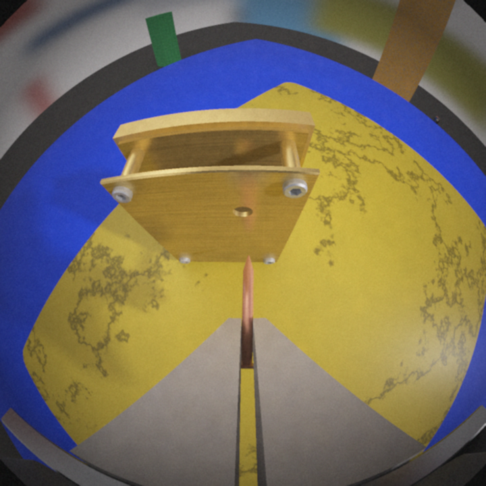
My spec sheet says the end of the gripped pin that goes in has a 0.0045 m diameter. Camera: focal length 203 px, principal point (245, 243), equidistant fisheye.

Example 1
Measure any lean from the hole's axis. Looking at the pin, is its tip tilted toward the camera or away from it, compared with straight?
away
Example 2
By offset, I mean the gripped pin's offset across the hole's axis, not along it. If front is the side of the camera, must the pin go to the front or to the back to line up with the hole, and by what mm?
To the front, 28.6 mm.
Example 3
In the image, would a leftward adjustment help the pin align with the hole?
Yes
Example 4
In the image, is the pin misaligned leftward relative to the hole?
No
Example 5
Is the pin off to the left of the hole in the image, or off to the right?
It's off to the right.
